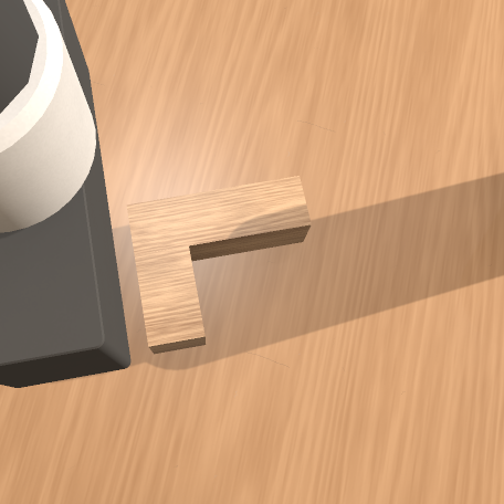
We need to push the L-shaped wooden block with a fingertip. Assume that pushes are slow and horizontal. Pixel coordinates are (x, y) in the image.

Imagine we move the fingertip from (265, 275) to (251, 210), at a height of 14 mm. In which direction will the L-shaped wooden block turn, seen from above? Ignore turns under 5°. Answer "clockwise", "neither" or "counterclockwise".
counterclockwise
